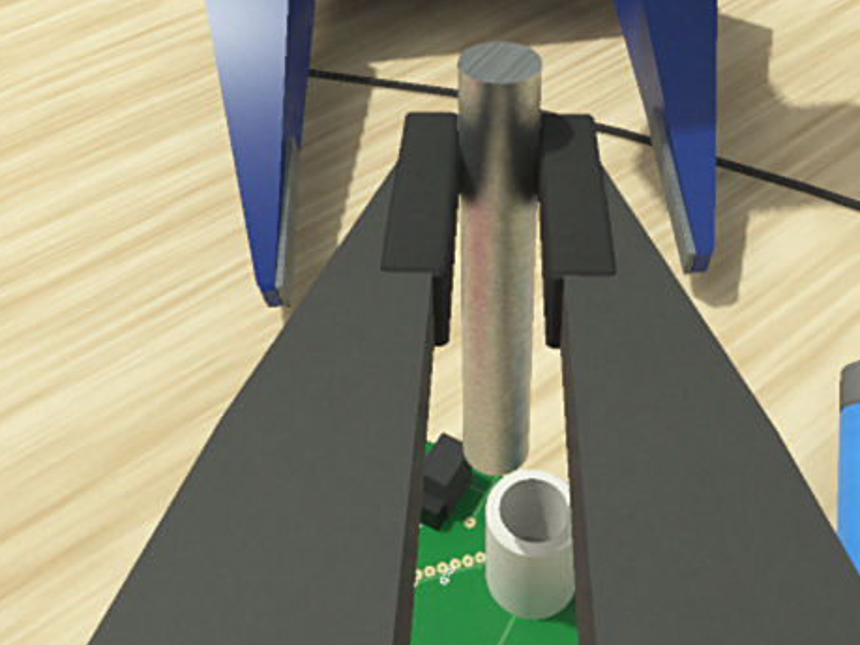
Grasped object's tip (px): x=496, y=446
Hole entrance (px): x=533, y=509
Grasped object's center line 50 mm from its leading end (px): x=499, y=114
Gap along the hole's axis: 16 mm
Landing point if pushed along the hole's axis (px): x=495, y=525
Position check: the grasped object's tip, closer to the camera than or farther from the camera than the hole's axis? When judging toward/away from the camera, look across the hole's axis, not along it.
Closer
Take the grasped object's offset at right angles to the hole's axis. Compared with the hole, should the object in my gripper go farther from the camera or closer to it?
It should go farther from the camera.
